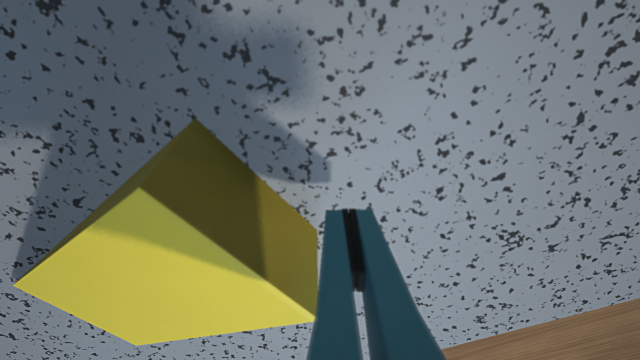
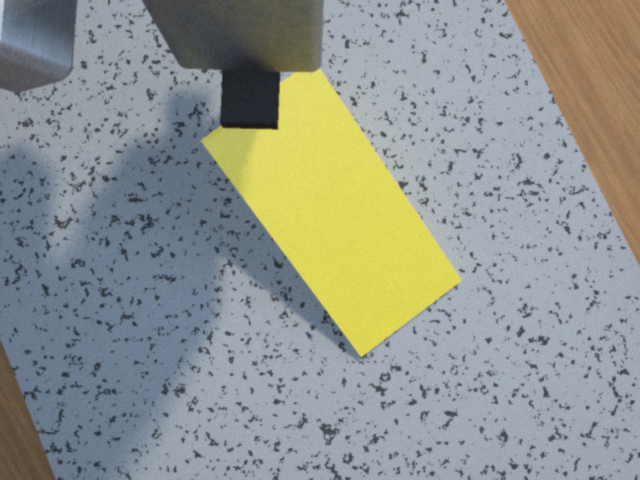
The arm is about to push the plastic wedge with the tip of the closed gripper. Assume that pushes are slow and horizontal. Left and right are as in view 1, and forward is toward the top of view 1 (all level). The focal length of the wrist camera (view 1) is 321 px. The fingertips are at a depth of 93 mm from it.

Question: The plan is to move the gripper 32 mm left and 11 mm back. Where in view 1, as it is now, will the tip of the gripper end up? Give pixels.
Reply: (240, 246)

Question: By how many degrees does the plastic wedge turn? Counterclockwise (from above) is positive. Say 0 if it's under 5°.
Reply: 0

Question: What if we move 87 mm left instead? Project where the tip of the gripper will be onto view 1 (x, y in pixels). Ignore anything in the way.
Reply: (45, 219)
